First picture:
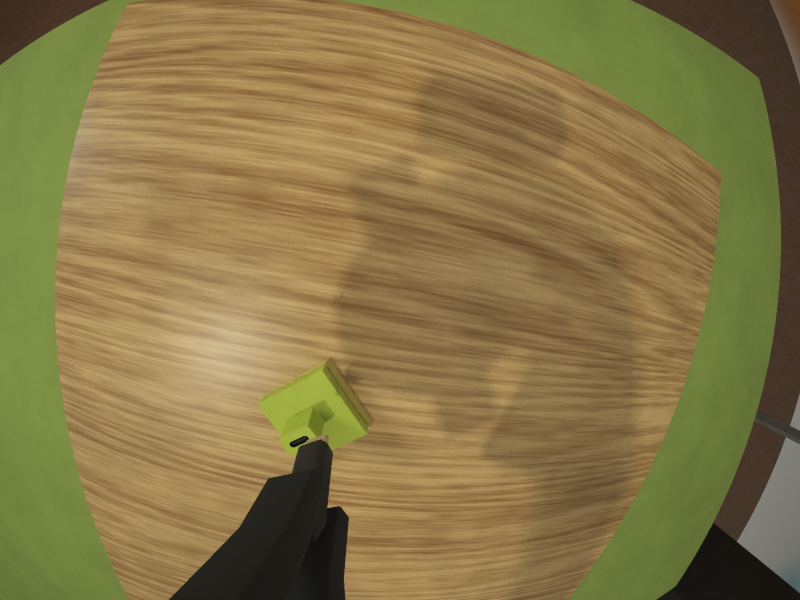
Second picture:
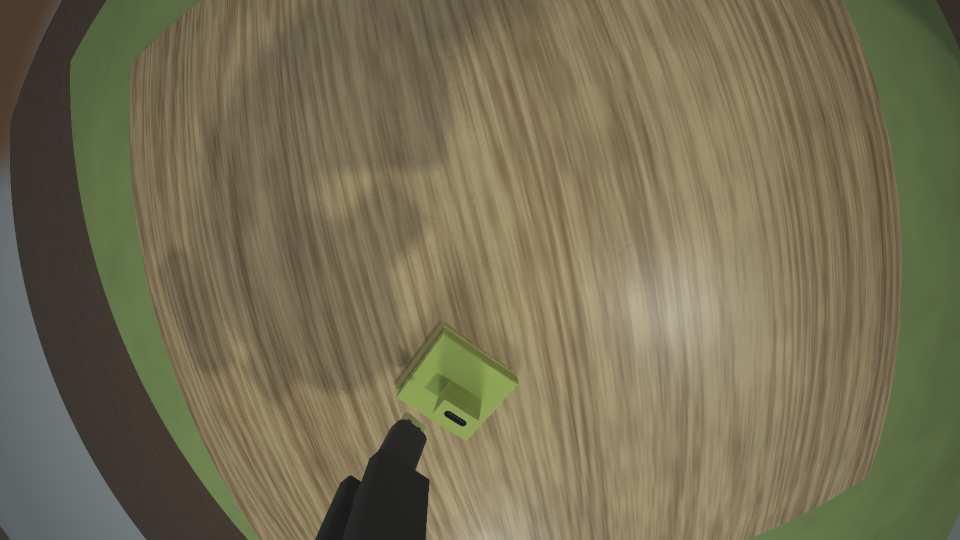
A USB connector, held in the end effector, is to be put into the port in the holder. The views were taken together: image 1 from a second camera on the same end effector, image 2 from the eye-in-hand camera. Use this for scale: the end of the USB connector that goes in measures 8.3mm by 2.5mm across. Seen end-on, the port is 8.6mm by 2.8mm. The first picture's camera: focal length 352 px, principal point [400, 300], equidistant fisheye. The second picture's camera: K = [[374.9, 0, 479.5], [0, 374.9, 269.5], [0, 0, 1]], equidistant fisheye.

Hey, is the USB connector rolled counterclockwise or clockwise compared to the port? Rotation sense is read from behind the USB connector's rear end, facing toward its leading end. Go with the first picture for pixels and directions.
Clockwise
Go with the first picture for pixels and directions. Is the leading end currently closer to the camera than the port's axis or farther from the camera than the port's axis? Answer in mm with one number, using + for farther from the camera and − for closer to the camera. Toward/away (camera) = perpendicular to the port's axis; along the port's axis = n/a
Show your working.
The first picture: leading end at [317, 439], port at [299, 441]
The second picture: leading end at [414, 421], port at [455, 418]
Let g be the gap along the axis, d the offset away from the first picture's camera, and s the offset to the right in the first picture
s ≈ 6.1 mm
In the first picture it looks -2.7 mm out along the axis: 0.6 g + 0.8 d - 0.03 s = -2.7
In the second picture it looks 3.9 mm out along the axis: 0.57 g - 0.27 d - 0.77 s = 3.9
Solving: g = 10.0 mm, d = -10.7 mm
So: -10.7
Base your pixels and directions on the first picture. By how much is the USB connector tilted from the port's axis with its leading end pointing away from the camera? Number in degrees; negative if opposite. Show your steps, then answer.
If it were straight, the USB connector would be seen about 35° from end-on
It's seen about 35° from end-on
Its rear end leans 35 - 35 = 0°
So: 0
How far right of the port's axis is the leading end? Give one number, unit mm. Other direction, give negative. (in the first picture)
6.1
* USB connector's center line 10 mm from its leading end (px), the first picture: [314, 457]
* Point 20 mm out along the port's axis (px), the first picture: [289, 475]
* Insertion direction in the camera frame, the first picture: [-0.08, -0.20, 0.98]
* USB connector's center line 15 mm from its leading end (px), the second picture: [401, 449]
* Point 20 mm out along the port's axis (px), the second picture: [446, 455]
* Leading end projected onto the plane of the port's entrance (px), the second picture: [421, 404]
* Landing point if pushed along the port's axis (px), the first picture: [321, 424]
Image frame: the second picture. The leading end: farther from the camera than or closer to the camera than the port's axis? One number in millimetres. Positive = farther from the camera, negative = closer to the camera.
-1.2
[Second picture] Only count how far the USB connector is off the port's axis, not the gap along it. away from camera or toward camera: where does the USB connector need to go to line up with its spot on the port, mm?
away from camera, 1.2 mm
